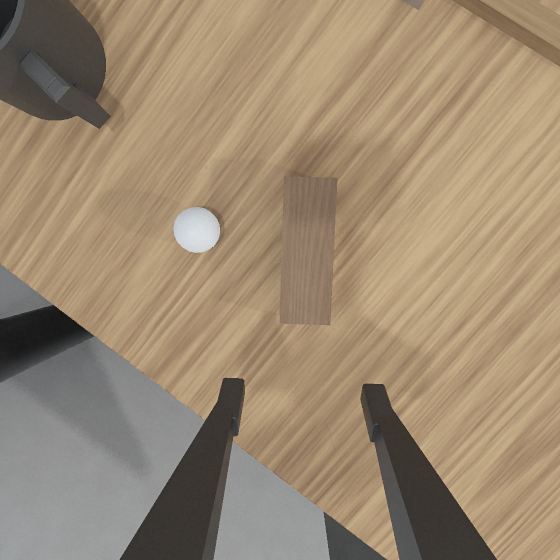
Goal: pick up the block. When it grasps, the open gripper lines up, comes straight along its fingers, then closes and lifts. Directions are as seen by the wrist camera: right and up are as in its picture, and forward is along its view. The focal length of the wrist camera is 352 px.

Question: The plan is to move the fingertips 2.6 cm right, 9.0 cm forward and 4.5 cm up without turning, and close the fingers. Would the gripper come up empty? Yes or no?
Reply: Yes

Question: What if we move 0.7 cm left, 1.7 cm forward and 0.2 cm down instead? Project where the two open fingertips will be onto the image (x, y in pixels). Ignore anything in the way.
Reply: (234, 381) and (339, 386)

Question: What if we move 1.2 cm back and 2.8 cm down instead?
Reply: (242, 458) and (367, 464)

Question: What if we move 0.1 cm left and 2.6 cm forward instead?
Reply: (248, 372) and (348, 376)

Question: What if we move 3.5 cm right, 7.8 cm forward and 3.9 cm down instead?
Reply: (306, 408) and (386, 412)

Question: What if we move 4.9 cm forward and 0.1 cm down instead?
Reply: (252, 365) and (342, 368)

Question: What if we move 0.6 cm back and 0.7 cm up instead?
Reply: (243, 374) and (364, 379)

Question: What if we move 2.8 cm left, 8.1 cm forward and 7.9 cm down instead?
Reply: (216, 463) and (294, 467)
